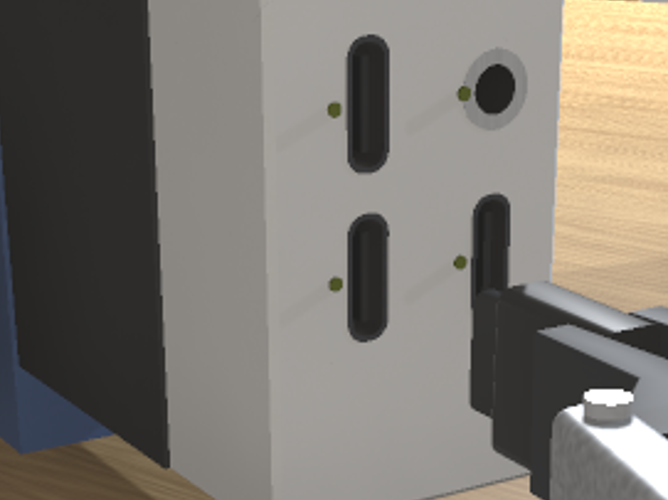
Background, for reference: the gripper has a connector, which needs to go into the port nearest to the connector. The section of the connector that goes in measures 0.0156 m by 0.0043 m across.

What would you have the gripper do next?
Move the connector 2.7 mm toward the top of the picture and 1.1 mm to the near side. Then push it straight in.
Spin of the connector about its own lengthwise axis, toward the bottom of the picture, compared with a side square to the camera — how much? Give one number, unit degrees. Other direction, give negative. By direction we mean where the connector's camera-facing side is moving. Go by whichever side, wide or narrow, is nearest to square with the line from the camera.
30
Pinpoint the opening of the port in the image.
(368, 278)
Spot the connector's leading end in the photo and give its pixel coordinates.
(483, 349)
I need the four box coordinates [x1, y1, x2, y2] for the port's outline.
[352, 219, 383, 336]
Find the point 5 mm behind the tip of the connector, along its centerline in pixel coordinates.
(507, 361)
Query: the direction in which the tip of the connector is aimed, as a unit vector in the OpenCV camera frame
[-0.49, -0.35, 0.80]
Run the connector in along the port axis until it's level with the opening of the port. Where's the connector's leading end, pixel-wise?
(366, 299)
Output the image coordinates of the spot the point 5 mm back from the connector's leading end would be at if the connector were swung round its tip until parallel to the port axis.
(508, 360)
